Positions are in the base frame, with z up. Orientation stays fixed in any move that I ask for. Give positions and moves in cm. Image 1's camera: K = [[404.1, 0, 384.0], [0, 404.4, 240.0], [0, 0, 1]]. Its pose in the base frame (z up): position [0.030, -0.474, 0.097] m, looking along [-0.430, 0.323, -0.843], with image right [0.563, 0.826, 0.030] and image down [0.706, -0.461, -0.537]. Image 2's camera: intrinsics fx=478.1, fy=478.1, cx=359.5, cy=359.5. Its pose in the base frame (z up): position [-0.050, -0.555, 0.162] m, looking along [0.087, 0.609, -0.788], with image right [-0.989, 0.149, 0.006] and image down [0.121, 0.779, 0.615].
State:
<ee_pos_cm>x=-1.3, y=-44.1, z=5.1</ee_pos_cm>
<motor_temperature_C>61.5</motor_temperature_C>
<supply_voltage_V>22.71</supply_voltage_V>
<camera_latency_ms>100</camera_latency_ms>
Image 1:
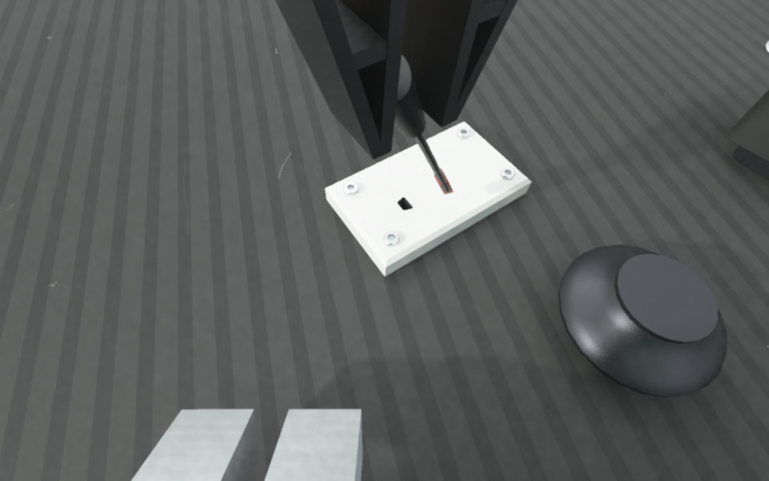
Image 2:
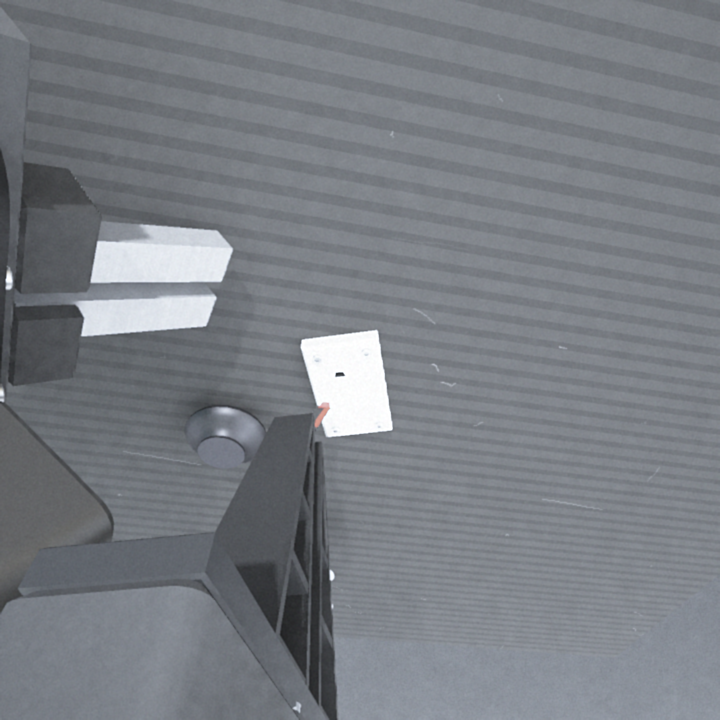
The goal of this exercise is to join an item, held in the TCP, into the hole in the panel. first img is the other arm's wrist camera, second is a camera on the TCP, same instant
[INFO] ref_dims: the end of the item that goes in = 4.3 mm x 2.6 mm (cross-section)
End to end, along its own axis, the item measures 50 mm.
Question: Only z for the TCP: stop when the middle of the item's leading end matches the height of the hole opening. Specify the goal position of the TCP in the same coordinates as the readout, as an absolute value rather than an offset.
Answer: x=-1.3, y=-44.1, z=4.2
